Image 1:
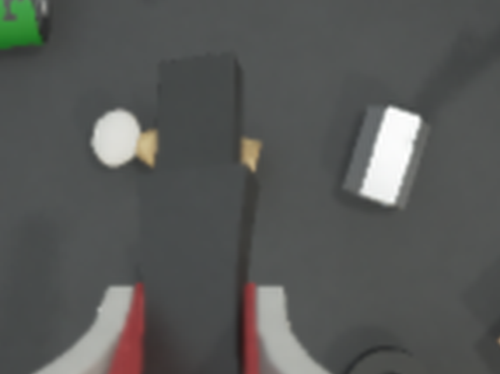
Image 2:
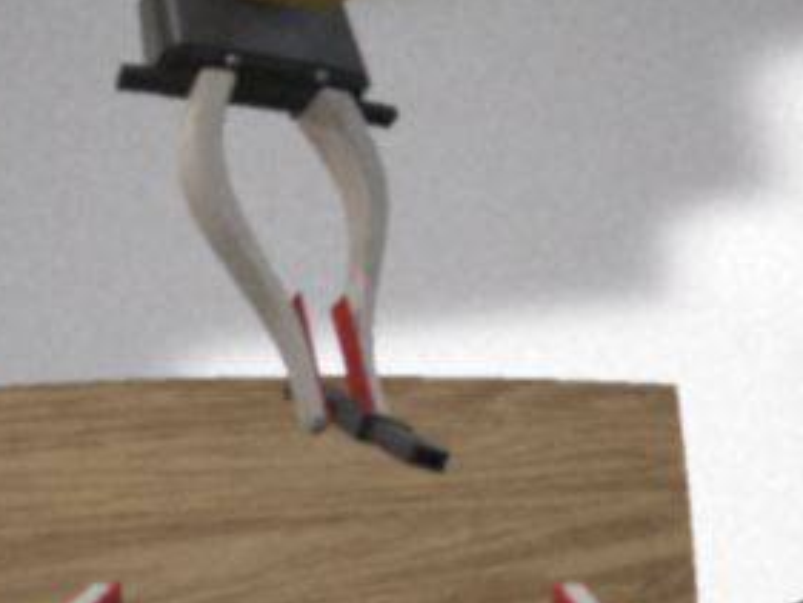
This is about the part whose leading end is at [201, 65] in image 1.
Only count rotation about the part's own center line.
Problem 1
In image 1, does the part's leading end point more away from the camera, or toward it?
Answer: Away

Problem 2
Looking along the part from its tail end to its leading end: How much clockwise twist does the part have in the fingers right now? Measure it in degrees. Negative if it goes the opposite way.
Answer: -14.7

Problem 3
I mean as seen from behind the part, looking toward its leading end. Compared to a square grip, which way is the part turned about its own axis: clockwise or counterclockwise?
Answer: Counterclockwise

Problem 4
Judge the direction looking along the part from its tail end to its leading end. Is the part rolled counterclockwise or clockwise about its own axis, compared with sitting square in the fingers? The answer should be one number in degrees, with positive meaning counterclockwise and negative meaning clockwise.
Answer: +14.7

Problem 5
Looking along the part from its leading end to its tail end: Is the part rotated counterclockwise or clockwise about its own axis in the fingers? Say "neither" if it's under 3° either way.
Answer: Clockwise
